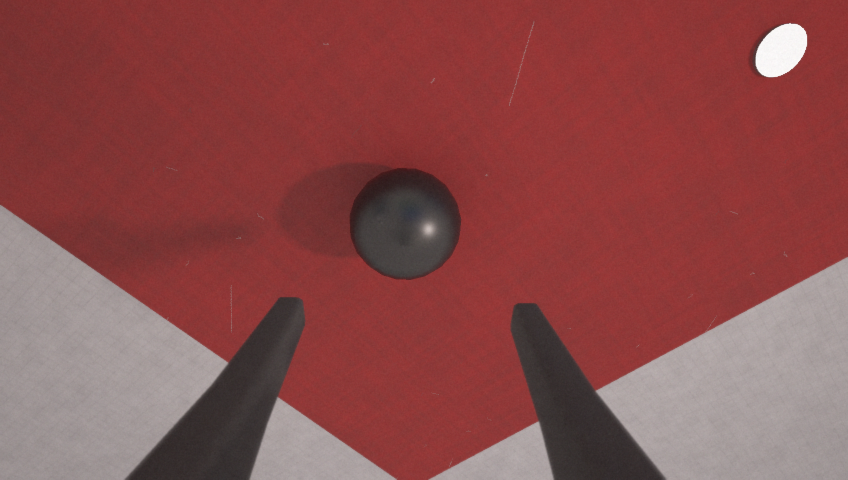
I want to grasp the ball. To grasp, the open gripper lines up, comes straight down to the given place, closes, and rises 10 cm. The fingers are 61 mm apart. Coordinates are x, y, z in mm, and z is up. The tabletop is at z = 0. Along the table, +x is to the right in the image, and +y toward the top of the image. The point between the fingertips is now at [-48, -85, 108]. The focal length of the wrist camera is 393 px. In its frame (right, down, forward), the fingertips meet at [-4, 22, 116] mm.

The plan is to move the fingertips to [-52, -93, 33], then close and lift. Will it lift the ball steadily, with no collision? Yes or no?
Yes

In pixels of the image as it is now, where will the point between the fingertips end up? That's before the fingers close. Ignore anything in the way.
[403, 230]
